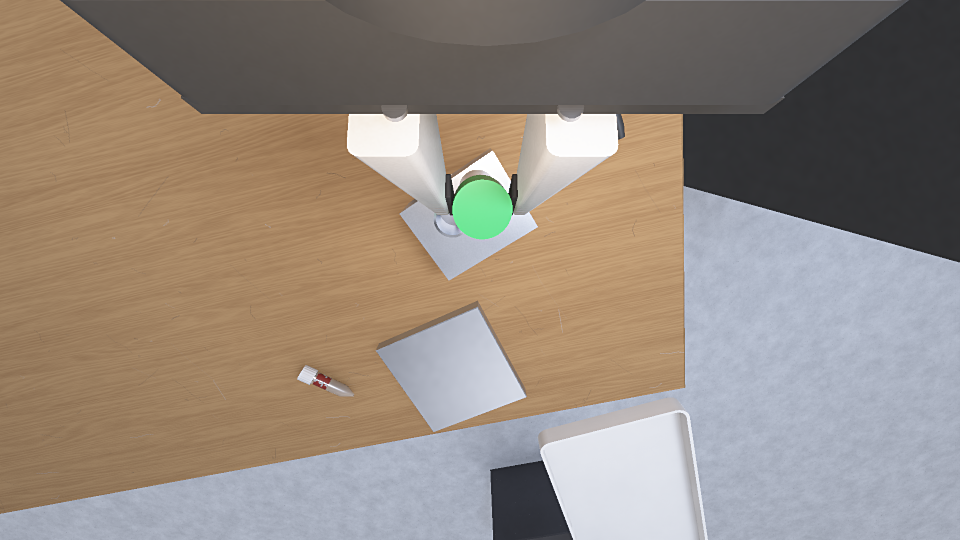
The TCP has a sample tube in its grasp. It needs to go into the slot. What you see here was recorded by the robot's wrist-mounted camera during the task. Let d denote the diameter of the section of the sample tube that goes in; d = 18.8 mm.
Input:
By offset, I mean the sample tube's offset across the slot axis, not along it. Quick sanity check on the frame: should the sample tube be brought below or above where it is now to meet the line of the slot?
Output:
Below

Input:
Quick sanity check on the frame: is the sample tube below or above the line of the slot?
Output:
Above

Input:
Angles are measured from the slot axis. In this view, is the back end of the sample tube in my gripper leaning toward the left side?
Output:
No
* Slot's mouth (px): [451, 220]
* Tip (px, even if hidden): [477, 187]
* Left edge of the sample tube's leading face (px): [460, 188]
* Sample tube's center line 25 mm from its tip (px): [479, 196]
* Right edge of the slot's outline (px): [468, 219]
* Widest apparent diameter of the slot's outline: 33 px
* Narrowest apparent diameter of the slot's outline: 31 px
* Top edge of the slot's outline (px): [451, 203]
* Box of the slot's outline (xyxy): [435, 203, 468, 235]
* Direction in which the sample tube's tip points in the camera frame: [-0.05, -0.37, 0.93]

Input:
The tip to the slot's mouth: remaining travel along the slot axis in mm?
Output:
Unclear from nearly end-on: about 11 to 33 mm. A side view would help.
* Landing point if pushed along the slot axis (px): [476, 182]
